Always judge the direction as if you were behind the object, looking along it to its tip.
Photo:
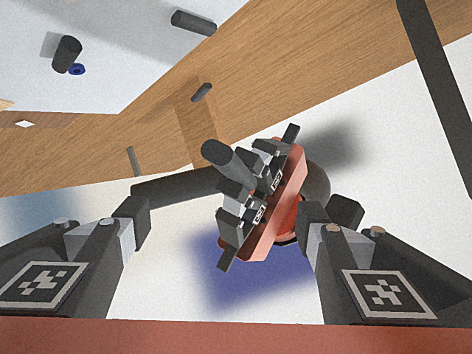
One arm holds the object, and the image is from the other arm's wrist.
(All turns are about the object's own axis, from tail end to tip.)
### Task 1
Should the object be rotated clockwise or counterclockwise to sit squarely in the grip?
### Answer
clockwise
